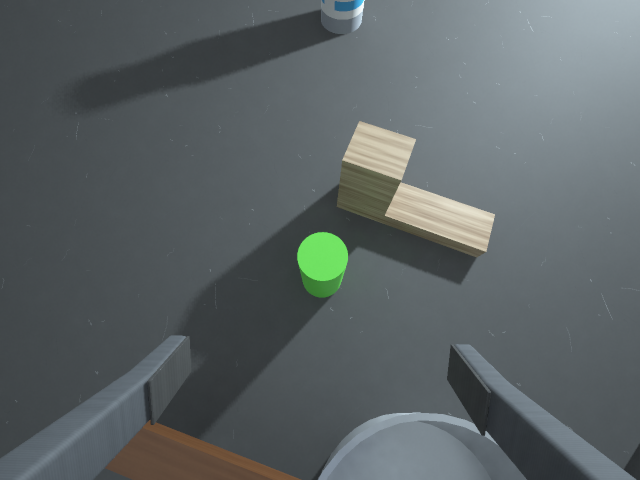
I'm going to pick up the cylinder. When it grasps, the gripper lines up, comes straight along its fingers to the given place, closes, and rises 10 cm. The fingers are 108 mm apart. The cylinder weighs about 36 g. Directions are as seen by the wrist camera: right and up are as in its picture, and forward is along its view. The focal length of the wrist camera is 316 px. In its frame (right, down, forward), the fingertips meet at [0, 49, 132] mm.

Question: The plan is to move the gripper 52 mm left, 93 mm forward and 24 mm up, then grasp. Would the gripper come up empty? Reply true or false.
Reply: true

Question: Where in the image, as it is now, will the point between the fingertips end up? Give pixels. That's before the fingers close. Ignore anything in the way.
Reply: [247, 276]

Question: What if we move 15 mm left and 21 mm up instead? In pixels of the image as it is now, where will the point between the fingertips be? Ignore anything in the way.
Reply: [282, 306]

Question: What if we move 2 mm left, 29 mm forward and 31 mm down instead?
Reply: [315, 396]
